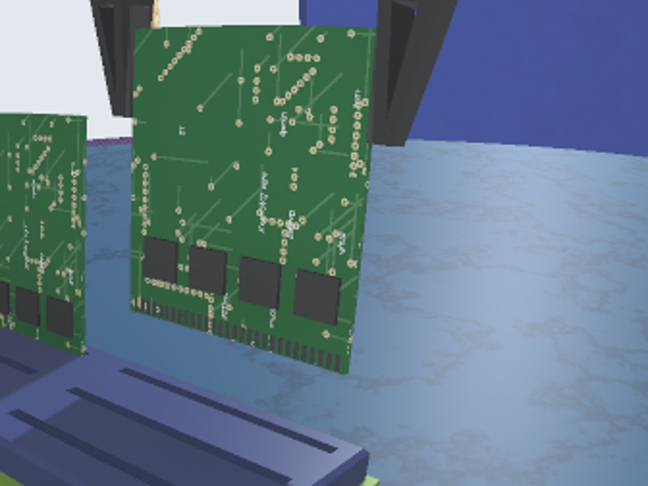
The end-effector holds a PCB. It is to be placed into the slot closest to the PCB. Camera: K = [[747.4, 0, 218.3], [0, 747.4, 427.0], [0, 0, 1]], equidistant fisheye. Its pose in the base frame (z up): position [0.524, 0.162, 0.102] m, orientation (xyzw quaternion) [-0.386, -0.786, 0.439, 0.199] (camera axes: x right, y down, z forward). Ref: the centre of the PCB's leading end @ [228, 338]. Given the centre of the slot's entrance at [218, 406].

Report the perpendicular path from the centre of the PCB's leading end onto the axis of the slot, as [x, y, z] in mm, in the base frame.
[2.9, 0.4, 0.4]
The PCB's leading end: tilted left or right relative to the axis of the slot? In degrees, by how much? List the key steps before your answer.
Leading end at [228, 338]
50 mm back along its center line: [240, 111]
If it were straight, that would be at [243, 111]
The difference has a component of 3.3 px left
At about 4.89 px/mm, that's 3.3 / 4.89 = 0.7 mm
Its rear end leans asin(0.7 / 50) = 1° that way, so its leading end points right
Answer: Right, 1°
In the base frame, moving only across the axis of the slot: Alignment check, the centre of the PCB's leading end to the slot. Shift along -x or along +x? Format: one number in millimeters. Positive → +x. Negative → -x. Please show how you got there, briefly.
Move right ≈ -1.4 mm, along [-0.59, 0.80, -0.08]
Move to the far side ≈ -2.6 mm, along [-0.79, -0.60, -0.11]
x: -1.4 × -0.59 + -2.6 × -0.79 = 2.9 mm
Answer: 2.9
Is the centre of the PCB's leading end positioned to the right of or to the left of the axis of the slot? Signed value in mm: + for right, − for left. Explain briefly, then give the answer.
Leading end at [228, 338], slot at [218, 406]
Gap along the axis ≈ 15.5 mm
Pushed straight in, it lands at [224, 401]
Its miss has a component of 6.2 px right
Scale that way ≈ 4.36 px/mm
Offset = 6.2 / 4.36 = 1.4 mm
Answer: 1.4
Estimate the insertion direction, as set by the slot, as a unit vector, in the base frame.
[0.14, 0.00, -0.99]
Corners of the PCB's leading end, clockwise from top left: [132, 311], [137, 310], [344, 372], [340, 374]
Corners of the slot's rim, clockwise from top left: [117, 371], [126, 367], [338, 448], [330, 453]
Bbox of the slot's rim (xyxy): [117, 367, 338, 453]
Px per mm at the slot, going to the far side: 1.8
